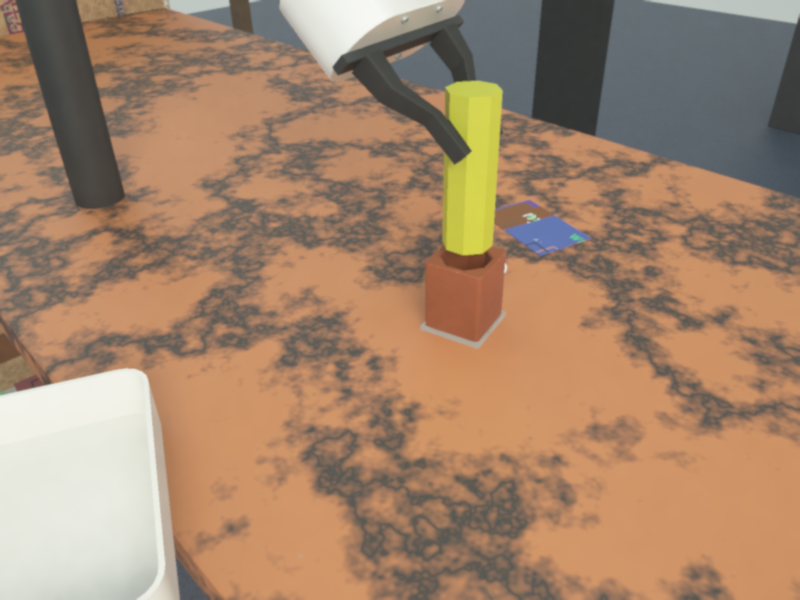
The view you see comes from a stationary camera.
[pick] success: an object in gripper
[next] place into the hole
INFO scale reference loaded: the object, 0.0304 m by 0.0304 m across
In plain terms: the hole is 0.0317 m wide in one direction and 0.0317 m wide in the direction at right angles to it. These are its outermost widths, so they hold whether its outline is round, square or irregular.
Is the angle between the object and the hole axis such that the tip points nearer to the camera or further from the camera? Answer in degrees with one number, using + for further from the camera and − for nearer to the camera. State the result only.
-1

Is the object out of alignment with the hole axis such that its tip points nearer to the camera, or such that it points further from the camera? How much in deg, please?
1 degree nearer

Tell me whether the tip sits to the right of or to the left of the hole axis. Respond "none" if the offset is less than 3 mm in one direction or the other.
none

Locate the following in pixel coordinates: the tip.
(467, 243)

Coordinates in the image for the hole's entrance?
(466, 256)

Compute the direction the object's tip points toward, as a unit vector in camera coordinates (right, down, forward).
[0.02, 0.84, 0.55]

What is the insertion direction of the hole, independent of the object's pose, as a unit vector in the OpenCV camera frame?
[0.02, 0.83, 0.56]

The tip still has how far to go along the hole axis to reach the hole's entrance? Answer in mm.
9.9 mm

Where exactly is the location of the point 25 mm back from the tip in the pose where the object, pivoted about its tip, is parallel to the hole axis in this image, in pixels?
(468, 208)

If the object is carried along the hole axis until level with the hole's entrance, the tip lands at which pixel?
(466, 256)

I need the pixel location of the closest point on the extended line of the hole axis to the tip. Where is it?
(466, 243)
